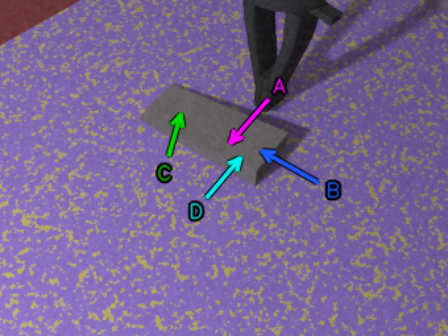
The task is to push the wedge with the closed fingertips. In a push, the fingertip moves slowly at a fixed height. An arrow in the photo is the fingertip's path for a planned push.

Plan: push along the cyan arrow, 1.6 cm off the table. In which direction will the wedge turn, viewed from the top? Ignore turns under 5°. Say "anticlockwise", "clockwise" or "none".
anticlockwise
